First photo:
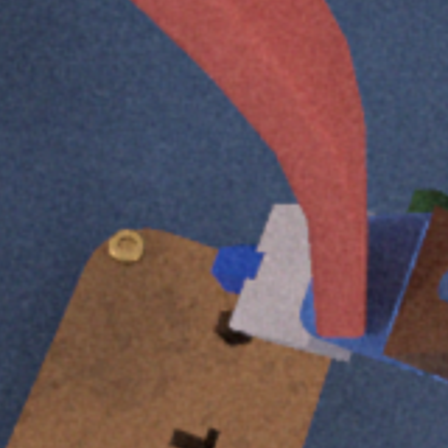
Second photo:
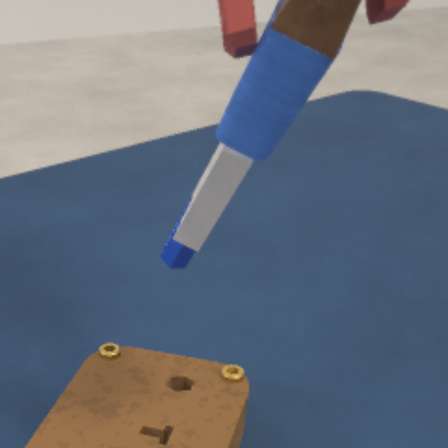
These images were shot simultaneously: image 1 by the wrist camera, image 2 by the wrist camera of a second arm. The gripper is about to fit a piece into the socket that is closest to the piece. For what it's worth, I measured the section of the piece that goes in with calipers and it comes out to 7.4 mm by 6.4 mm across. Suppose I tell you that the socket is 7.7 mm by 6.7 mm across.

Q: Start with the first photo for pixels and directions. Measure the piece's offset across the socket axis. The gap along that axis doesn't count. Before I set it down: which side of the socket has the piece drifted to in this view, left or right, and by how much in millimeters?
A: Left, 2.5 millimeters

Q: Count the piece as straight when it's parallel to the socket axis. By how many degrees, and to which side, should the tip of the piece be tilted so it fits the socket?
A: 22° to the right

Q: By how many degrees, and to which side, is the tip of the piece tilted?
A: 22° to the left

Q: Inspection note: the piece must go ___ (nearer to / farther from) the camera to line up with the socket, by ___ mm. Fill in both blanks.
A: Farther from, 4.2 mm

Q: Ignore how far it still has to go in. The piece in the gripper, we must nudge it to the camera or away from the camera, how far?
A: Away from the camera, 4.2 mm.

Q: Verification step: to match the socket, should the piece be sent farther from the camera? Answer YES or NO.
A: YES

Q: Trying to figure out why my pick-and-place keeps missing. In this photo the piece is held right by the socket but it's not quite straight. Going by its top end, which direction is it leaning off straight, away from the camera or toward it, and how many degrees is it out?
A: Toward the camera, 19°

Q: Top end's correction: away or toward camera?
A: away

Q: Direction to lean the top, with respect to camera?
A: Away from the camera.
